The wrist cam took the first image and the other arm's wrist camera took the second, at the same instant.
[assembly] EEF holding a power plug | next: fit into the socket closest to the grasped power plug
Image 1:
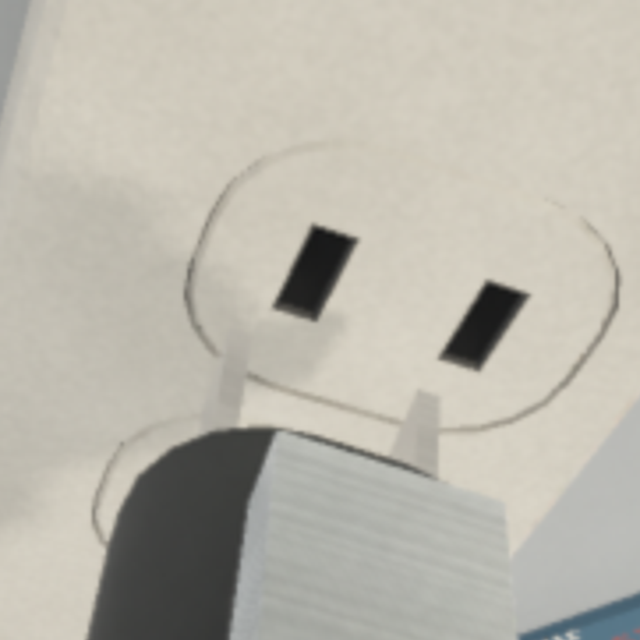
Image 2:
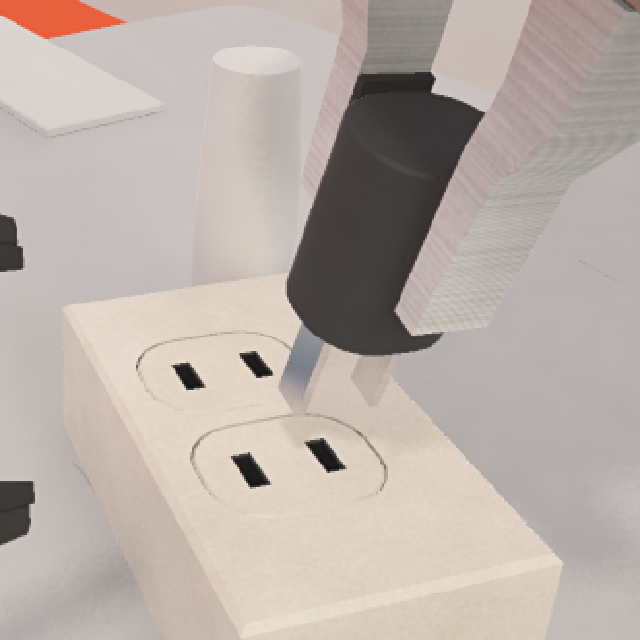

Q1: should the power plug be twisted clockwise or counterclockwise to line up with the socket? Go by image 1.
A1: clockwise

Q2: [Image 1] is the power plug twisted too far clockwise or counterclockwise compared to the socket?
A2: counterclockwise

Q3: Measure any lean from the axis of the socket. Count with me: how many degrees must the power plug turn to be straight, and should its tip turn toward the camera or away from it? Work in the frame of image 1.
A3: 14 degrees, toward the camera.

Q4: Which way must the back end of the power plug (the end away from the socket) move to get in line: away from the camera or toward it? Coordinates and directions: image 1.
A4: Away from the camera

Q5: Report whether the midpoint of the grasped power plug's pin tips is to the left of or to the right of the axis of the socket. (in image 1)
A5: Left

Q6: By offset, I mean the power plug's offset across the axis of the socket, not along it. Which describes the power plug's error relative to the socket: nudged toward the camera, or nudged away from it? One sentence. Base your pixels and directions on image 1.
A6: It's nudged toward the camera.

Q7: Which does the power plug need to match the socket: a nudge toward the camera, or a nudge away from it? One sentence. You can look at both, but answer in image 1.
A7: It needs a nudge away from the camera.
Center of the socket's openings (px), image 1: [400, 301]
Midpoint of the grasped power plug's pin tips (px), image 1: [320, 398]
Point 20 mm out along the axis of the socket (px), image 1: [394, 529]
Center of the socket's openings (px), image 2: [288, 462]
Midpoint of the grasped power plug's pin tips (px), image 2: [327, 398]
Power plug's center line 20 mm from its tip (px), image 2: [367, 299]
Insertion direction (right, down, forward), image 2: [-0.01, 0.88, 0.48]
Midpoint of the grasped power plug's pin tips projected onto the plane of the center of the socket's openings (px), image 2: [320, 456]
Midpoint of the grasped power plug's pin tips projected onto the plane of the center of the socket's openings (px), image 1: [327, 277]
